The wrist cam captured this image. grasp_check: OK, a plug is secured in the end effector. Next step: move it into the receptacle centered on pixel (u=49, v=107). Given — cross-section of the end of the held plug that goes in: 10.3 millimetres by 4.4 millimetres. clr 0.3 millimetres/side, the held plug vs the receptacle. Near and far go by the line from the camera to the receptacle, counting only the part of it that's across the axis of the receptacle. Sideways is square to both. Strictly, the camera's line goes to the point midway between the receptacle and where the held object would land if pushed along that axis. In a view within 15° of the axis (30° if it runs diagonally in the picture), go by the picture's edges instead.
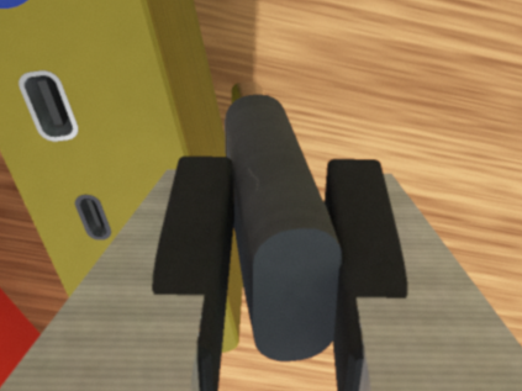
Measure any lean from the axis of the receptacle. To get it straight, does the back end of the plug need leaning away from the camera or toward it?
Away from the camera
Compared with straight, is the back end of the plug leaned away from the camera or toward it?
Toward the camera
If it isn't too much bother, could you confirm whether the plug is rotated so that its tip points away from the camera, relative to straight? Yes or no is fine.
Yes
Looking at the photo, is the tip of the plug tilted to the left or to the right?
To the left.
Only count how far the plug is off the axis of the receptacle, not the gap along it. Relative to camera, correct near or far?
Far
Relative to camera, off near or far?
Near
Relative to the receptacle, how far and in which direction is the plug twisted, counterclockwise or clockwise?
It's twisted 9.5° clockwise.
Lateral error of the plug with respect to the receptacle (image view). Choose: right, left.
Right
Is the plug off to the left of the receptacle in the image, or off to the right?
It's off to the right.
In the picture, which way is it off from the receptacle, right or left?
right
